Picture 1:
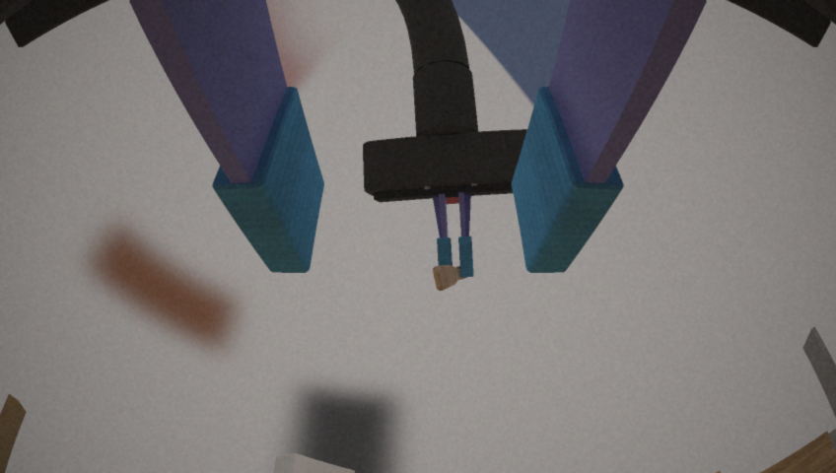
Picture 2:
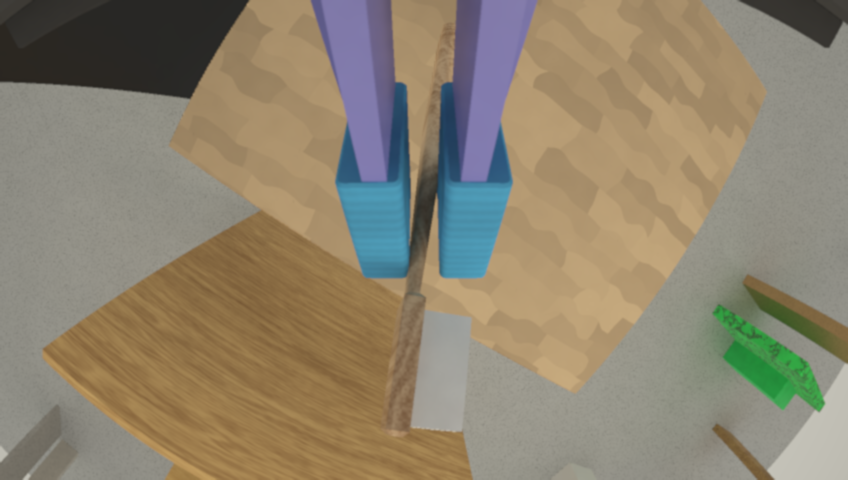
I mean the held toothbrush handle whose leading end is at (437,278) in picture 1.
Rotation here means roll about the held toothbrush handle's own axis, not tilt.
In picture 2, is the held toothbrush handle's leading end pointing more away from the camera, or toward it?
Away
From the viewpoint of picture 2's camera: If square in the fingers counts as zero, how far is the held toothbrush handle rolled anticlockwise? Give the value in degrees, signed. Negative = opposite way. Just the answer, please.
-11
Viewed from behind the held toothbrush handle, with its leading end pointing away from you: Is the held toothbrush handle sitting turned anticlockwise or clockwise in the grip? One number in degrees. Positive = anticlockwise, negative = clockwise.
-11
